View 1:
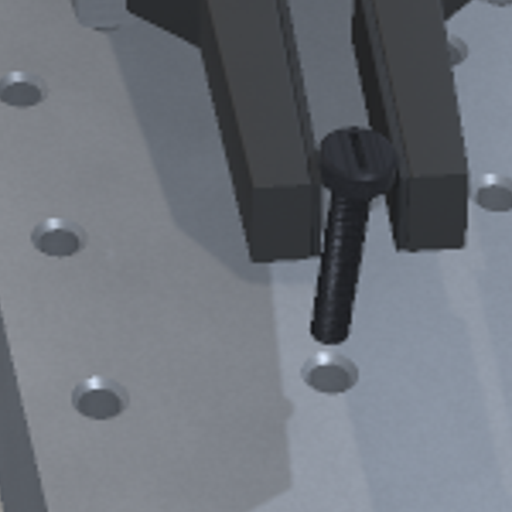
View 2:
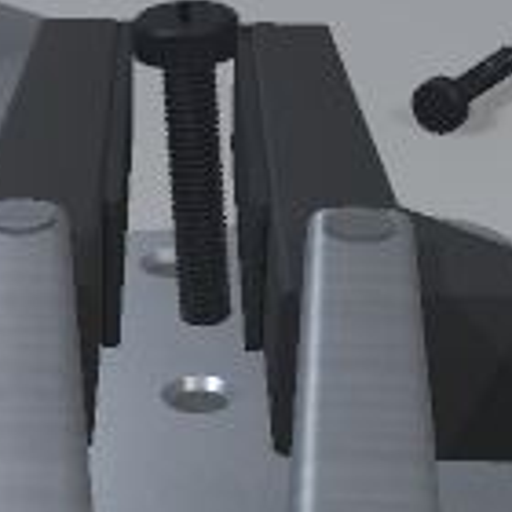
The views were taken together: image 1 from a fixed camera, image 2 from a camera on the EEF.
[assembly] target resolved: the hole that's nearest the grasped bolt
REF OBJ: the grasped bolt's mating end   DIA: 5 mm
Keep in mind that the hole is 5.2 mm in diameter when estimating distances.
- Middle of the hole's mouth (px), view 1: (329, 373)
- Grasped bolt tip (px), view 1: (329, 332)
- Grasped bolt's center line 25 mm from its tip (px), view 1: (354, 179)
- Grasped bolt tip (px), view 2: (205, 315)
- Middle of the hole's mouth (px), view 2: (199, 394)
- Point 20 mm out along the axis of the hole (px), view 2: (195, 200)
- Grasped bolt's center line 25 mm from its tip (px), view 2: (188, 63)
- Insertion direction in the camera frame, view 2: [0.03, 0.93, 0.36]
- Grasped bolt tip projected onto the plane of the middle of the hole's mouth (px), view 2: (207, 389)
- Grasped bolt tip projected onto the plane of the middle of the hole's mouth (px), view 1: (324, 379)
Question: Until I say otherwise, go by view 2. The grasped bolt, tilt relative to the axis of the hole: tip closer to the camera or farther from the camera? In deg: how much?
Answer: Closer, 0.2 degrees
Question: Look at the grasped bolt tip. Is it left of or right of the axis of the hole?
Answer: Right
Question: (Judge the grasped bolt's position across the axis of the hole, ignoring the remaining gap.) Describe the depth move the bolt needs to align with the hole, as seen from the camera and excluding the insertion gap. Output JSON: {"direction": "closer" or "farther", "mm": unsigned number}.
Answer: {"direction": "closer", "mm": 1}
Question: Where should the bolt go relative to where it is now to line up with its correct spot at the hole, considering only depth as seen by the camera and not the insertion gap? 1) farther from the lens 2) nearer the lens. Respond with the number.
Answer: 2
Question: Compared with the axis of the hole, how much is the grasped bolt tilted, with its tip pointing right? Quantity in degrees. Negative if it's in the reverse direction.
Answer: 2.8
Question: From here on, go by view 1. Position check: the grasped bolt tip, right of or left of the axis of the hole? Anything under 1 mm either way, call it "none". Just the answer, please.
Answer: none
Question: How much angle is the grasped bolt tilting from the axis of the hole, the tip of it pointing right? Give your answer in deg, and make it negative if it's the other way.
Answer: -2.7
